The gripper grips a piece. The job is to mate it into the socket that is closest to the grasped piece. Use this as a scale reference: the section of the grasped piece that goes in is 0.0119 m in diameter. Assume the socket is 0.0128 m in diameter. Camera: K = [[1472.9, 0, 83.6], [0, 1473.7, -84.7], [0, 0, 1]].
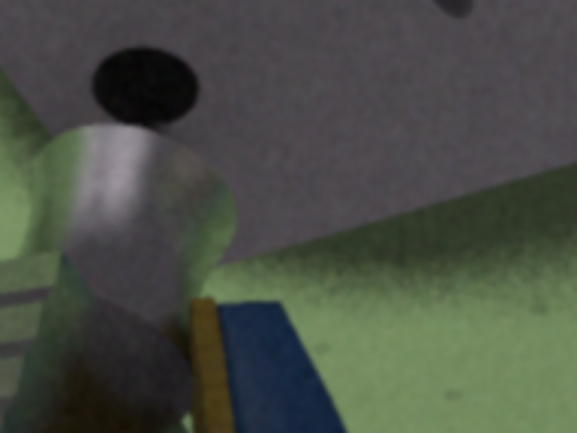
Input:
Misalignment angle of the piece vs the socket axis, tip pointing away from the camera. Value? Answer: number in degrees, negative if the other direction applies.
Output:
-1

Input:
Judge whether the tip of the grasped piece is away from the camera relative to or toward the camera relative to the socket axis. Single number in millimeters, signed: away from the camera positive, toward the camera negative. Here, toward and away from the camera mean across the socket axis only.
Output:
4.7

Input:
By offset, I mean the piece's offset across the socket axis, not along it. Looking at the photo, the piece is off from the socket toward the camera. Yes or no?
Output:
No

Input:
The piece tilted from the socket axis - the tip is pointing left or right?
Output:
Right

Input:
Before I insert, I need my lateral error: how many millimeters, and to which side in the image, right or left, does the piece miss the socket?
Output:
0.9 mm, right

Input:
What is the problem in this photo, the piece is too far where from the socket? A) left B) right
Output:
B
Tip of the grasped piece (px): [148, 153]
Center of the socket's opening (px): [145, 87]
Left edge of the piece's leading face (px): [101, 143]
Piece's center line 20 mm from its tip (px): [105, 288]
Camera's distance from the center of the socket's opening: 17.3 cm
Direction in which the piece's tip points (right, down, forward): [0.26, -0.58, 0.77]
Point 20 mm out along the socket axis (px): [136, 216]
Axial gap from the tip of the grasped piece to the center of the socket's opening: 5.9 mm
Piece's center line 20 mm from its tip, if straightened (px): [139, 290]
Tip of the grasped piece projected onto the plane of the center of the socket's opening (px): [150, 117]
